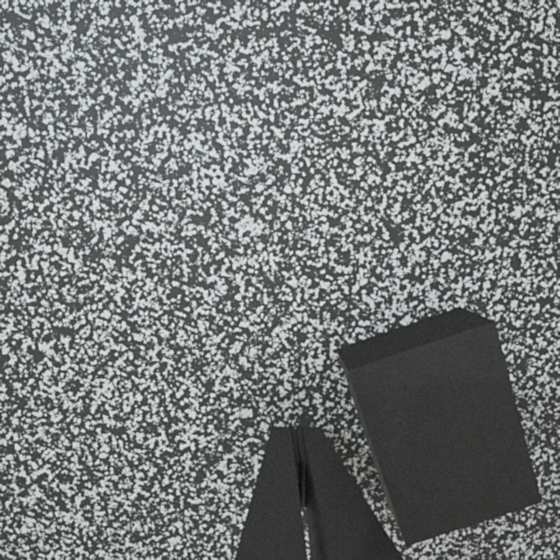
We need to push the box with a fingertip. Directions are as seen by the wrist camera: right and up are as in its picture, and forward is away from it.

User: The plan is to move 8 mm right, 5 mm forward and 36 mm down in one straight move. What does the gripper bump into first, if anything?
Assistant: Nothing
